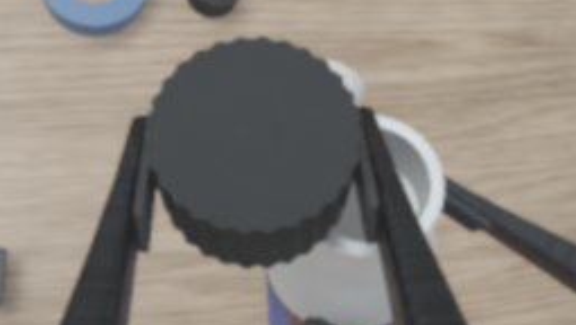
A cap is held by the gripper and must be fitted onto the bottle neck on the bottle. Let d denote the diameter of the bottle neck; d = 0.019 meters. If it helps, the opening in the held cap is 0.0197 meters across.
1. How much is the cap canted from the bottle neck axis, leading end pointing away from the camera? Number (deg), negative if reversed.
-2

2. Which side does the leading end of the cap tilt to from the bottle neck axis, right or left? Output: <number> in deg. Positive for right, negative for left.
-1

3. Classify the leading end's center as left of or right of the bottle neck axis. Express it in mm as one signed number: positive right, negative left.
-14
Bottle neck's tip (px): x=369, y=182
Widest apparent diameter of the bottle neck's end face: 152 px
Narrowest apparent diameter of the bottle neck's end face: 142 px
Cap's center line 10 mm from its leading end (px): x=254, y=144
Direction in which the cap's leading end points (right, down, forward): [0.03, 0.48, 0.88]
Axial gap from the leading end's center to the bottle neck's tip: 1 mm
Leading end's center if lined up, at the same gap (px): x=369, y=181
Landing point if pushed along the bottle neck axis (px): x=254, y=178
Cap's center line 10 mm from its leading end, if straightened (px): x=252, y=146
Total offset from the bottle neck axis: 14 mm
